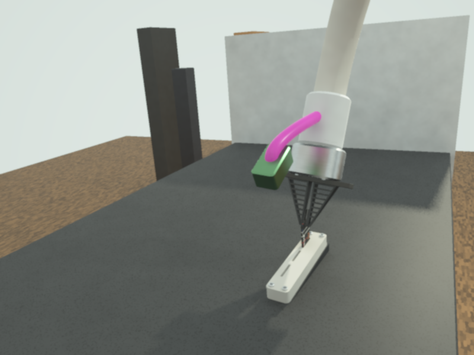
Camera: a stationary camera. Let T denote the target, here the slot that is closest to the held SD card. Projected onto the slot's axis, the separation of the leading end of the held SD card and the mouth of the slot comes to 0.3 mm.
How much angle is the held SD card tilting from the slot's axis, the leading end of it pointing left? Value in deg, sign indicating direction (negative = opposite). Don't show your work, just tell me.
1
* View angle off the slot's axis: 58°
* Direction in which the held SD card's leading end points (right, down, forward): [0.09, 0.92, 0.38]
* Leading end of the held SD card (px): [305, 243]

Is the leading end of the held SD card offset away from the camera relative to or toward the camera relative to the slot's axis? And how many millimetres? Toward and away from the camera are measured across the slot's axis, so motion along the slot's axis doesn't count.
Unclear from this view: probably between 7.0 mm toward and 3.0 mm away. I'd look again from closer, or from another side.
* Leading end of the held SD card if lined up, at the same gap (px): [306, 242]

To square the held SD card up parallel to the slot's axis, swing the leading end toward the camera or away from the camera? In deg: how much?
1° toward
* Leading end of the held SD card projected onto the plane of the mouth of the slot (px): [305, 243]
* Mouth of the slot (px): [306, 242]
